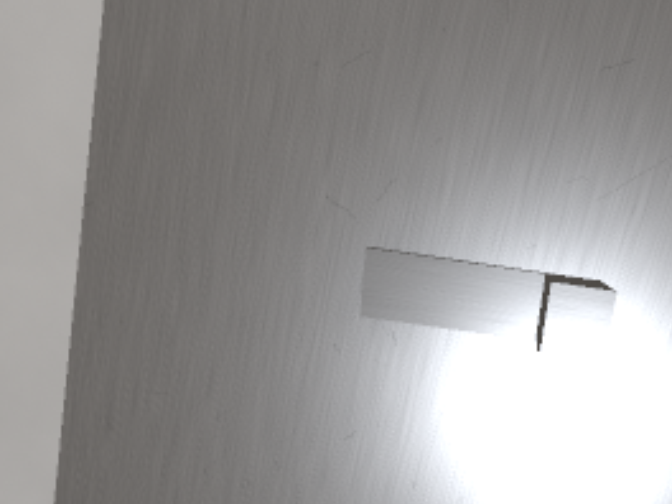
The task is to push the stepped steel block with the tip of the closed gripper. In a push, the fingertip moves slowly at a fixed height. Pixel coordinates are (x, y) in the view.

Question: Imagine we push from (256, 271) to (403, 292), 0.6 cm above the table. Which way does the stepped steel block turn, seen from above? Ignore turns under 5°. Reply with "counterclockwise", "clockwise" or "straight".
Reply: straight
